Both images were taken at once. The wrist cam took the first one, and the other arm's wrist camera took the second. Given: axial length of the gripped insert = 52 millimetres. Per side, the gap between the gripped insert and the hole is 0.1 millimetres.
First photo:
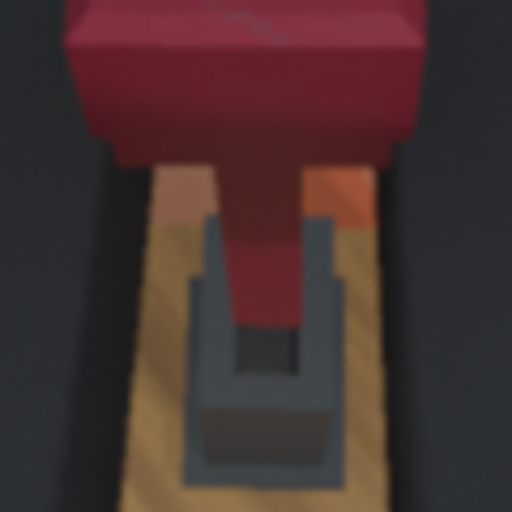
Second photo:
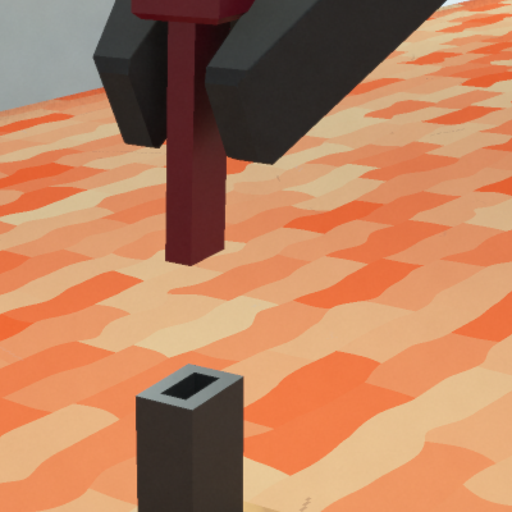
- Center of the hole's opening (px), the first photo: (267, 310)
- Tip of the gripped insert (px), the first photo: (269, 252)
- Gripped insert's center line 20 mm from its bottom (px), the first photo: (262, 150)
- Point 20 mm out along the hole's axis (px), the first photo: (269, 232)
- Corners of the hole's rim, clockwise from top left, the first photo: (238, 246), (298, 247), (297, 374), (235, 373)
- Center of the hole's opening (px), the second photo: (190, 385)
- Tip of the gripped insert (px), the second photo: (195, 255)
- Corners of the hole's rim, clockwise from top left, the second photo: (159, 393), (194, 372), (220, 378), (185, 400)
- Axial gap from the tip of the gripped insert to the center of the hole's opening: 20.7 mm
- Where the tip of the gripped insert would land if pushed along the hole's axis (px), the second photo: (195, 382)
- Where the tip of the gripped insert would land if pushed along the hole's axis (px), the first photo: (266, 330)
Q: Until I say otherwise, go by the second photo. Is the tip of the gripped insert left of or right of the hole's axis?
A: Right
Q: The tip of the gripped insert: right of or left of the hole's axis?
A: Right
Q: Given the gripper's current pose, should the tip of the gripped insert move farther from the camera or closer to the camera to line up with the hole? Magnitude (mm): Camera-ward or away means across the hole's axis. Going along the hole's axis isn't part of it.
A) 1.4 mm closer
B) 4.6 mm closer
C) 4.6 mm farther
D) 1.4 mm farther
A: A
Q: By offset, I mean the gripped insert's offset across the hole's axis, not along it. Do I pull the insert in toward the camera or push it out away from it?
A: Pull it in toward the camera, 1.4 mm.
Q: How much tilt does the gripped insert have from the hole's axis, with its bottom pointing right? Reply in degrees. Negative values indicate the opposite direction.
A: -1
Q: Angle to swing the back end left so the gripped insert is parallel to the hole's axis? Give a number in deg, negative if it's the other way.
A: 1
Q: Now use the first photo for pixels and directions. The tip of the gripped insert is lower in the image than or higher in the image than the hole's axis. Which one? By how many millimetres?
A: 1.6 mm lower
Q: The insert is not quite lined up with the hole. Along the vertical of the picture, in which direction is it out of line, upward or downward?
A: Downward
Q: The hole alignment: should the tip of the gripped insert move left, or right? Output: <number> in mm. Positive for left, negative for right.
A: 0.0
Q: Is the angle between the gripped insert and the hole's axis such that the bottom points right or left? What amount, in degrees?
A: 1° right
